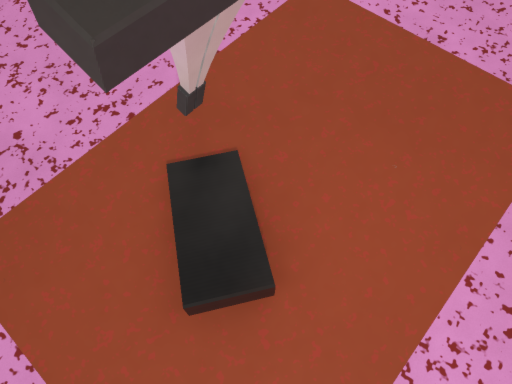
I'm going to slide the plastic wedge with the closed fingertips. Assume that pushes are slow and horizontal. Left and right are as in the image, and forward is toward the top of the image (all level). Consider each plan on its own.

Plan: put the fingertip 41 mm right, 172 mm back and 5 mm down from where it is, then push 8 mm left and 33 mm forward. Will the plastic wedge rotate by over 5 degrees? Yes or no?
No

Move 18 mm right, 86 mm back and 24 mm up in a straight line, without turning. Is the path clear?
Yes

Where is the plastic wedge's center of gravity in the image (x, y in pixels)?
[218, 240]
